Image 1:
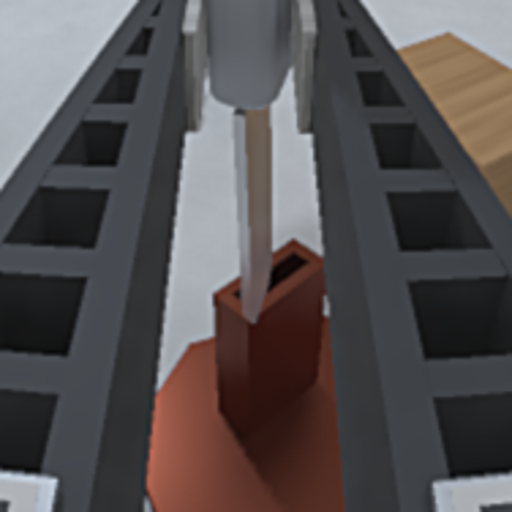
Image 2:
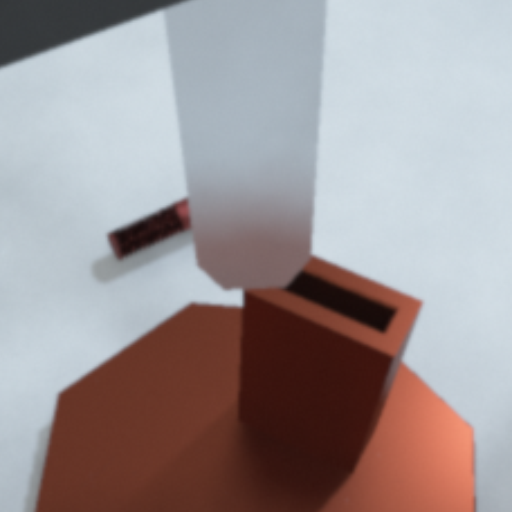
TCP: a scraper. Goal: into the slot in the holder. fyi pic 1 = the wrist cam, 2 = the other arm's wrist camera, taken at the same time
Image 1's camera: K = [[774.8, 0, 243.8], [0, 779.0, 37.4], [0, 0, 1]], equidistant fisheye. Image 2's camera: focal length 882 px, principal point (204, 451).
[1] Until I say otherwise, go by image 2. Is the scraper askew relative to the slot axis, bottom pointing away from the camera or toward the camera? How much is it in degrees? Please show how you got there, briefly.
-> Bottom at (254, 286)
50 mm back along its center line: (245, 32)
If it were straight, that would be at (269, 34)
The difference has a component of 0.3 px away from the camera
At about 6.24 px/mm, that's 0.3 / 6.24 = 0.0 mm
Its rear end leans asin(0.0 / 50) = 0° that way
So: 0°

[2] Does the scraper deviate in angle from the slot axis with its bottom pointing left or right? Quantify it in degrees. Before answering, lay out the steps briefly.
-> Bottom at (254, 286)
50 mm back along its center line: (245, 32)
If it were straight, that would be at (269, 34)
The difference has a component of 24.4 px left
At about 8.65 px/mm, that's 24.4 / 8.65 = 2.8 mm
Its rear end leans asin(2.8 / 50) = 3° that way, so its bottom points right
So: right, 3°

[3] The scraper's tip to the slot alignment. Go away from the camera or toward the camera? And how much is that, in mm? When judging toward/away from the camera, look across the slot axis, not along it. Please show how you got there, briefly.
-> Image 2: bottom at (254, 286), slot at (332, 295)
Image 1: bottom at (258, 306), slot at (272, 277)
Let g be the gap along the axis, d the offset away from image 2's camera, and s the offset to the right in image 2
s ≈ -13.3 mm
In image 2 it looks -0.8 mm out along the axis: 0.57 g + 0.82 d + 0.06 s = -0.8
In image 1 it looks -2.9 mm across the axis (right is positive): -0.92 d + 0.4 s = -2.9
Solving: g = 3.8 mm, d = -2.6 mm
So: away, 2.6 mm

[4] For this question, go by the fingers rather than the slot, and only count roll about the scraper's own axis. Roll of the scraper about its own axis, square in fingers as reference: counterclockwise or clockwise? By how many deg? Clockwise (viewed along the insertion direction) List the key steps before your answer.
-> Across its bottom, its midline runs from (223, 287) to (285, 284)
Square in the fingers, that would run from (224, 294) to (283, 277)
So it's rolled about 15° clockwise
So: clockwise, 15°

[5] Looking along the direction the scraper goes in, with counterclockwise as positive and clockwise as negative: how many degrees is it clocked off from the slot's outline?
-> 30°

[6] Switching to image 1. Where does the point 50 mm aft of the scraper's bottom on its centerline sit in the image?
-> (253, 135)

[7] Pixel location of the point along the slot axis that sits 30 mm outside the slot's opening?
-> (274, 182)

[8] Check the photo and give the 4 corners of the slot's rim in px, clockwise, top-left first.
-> (233, 293), (294, 250), (309, 261), (248, 305)

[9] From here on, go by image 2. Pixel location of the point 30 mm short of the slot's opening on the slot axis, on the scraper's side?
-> (358, 173)

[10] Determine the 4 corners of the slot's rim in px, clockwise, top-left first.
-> (284, 260), (396, 308), (383, 332), (270, 282)

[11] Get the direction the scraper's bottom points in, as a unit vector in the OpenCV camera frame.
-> [0.07, 0.42, 0.91]

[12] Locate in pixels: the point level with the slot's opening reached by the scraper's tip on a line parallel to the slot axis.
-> (253, 299)

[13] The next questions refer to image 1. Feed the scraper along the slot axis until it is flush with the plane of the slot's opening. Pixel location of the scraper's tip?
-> (258, 317)

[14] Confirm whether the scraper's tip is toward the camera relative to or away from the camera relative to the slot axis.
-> toward

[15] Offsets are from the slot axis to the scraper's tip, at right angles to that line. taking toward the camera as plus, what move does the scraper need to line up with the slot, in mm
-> -13.2 mm
